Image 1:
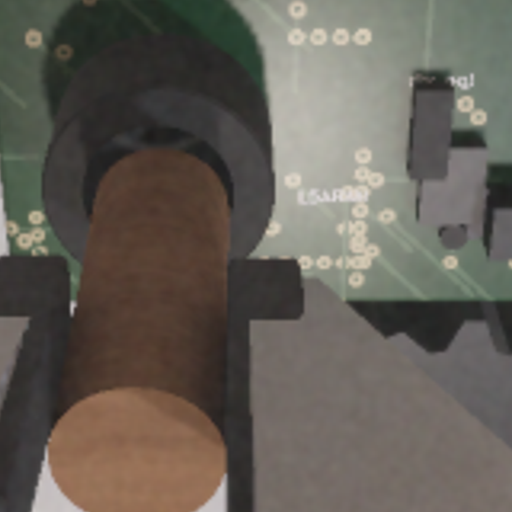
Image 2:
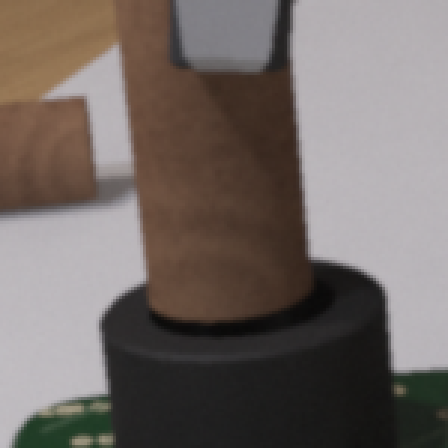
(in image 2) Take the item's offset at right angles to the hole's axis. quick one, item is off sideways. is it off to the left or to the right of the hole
to the left
